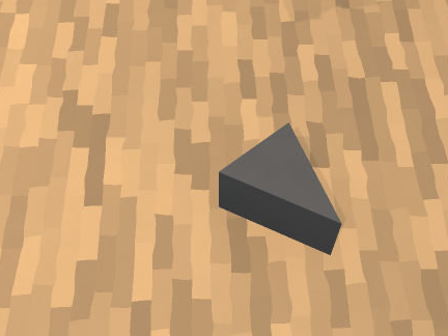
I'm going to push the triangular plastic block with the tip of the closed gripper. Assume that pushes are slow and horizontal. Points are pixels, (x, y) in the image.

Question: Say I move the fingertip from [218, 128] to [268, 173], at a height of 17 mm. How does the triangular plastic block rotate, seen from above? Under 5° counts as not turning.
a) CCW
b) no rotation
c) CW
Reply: b
